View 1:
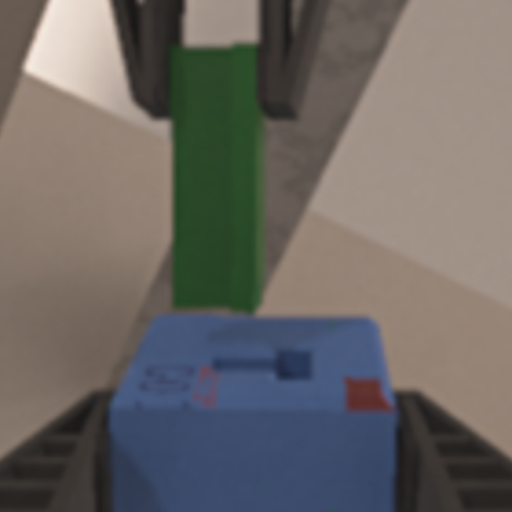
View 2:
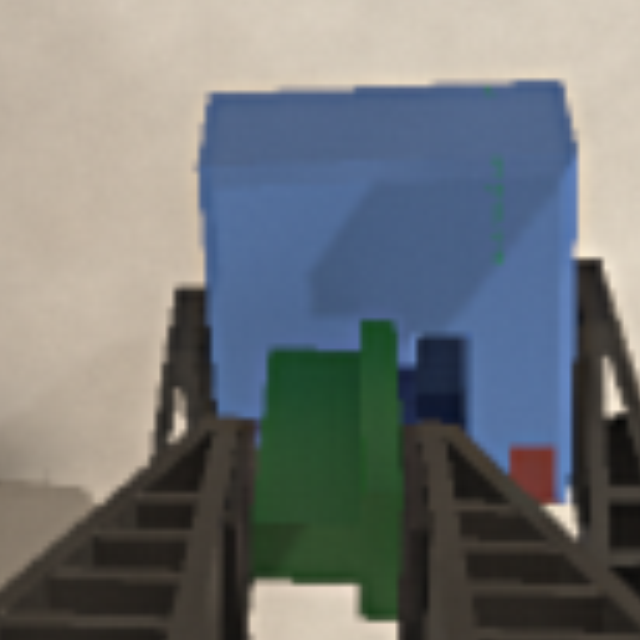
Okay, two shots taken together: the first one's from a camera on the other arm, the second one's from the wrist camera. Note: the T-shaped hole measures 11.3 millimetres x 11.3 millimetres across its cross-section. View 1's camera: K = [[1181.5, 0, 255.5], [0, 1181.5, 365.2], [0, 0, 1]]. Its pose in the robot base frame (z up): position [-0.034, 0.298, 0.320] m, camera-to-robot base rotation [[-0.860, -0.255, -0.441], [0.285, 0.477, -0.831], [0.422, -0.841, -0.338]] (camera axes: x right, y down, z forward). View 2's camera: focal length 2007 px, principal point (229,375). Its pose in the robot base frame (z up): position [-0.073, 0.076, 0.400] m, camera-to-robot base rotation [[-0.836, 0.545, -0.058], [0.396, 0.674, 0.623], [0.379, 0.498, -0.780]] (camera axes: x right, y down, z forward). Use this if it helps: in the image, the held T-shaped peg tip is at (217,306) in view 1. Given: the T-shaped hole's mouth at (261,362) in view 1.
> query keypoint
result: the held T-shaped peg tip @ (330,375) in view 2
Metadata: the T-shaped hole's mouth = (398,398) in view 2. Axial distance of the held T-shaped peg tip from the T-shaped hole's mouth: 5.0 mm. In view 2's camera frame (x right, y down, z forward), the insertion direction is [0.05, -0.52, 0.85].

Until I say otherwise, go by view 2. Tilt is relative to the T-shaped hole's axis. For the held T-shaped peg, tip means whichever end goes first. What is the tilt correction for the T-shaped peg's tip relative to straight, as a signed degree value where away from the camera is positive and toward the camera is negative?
-7°

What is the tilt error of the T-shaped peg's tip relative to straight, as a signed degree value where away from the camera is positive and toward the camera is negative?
+7°

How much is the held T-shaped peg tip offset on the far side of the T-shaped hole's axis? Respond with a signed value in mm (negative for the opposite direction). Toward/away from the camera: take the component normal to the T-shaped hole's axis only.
-5

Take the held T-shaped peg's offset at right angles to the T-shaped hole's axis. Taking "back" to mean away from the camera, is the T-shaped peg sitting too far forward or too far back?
too far forward

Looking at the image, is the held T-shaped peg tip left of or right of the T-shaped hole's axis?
left

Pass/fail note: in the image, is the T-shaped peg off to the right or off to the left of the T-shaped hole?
Off to the left

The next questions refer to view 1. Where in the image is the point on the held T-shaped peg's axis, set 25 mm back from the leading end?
(217,86)

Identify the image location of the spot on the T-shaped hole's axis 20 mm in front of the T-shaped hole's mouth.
(261,186)

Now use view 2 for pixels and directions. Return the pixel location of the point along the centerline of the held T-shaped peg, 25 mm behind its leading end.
(326,523)

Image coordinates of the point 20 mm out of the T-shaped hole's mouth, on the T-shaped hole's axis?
(403,538)

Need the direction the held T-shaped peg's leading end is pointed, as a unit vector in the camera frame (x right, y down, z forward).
[0.06, -0.41, 0.91]

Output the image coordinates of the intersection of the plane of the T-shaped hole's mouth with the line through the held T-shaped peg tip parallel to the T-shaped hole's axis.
(331,344)

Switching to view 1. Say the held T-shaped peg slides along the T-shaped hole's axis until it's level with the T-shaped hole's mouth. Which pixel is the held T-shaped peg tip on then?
(217,348)

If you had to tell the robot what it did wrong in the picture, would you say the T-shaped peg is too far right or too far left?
I'd say it's too far left.

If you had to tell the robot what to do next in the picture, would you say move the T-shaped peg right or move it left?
I'd say move it right.
